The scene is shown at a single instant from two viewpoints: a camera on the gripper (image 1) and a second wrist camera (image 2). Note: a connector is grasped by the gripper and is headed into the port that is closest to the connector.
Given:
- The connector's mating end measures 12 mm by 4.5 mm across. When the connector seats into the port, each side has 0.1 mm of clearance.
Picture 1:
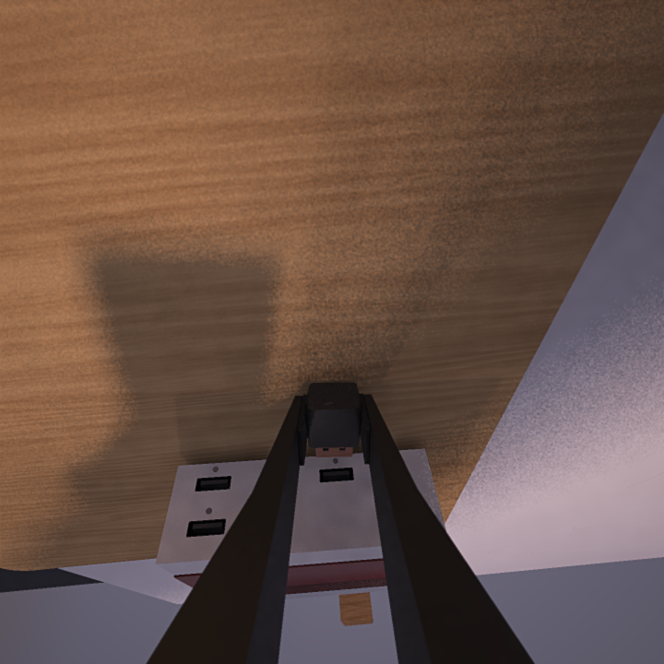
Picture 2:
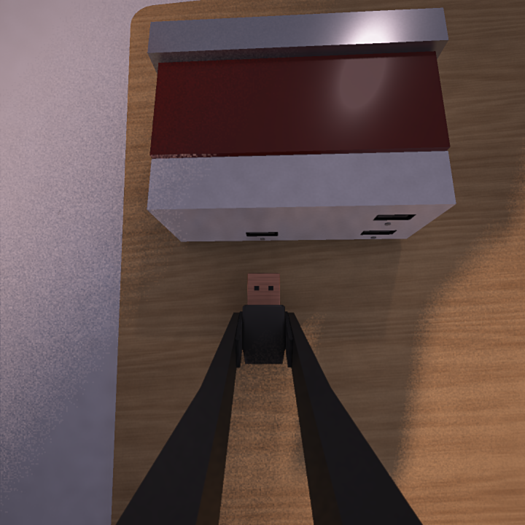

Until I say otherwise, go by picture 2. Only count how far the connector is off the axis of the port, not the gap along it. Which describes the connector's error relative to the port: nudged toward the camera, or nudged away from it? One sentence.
It's nudged away from the camera.
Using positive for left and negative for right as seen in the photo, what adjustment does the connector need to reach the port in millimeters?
+0.7 mm
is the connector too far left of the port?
no
